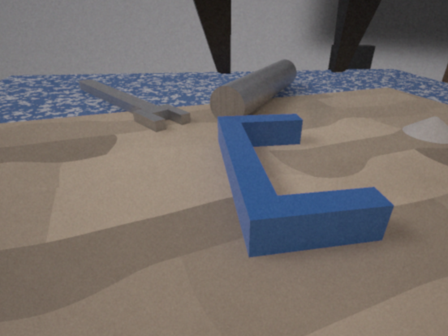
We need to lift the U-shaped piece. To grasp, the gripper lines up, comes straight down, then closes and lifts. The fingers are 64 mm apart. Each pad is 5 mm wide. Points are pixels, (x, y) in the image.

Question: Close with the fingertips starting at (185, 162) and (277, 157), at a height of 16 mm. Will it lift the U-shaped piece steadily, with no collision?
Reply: Yes.
